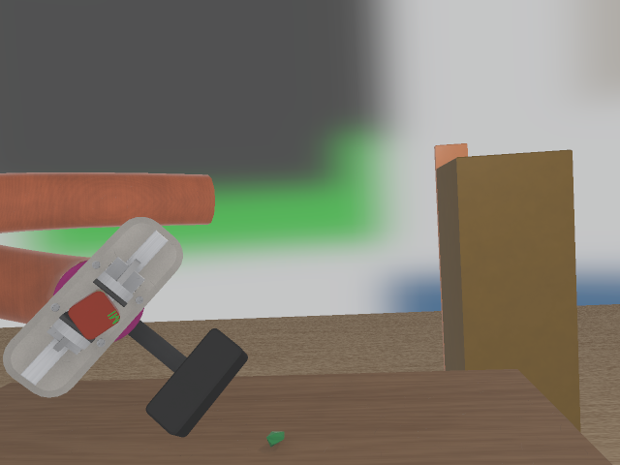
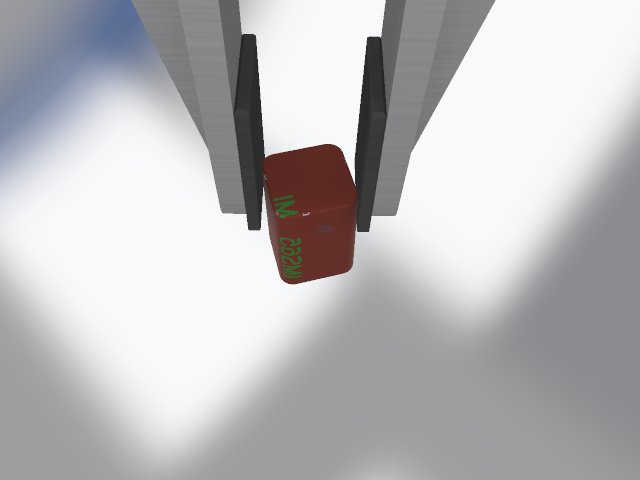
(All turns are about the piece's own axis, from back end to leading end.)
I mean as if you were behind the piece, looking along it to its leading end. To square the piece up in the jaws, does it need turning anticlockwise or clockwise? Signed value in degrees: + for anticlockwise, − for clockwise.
-15
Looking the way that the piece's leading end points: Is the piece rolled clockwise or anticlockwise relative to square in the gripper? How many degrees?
15 deg anticlockwise
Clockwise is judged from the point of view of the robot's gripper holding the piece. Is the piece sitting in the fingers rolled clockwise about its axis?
No
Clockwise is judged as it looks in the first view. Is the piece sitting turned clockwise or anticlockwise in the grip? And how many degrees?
15 deg clockwise
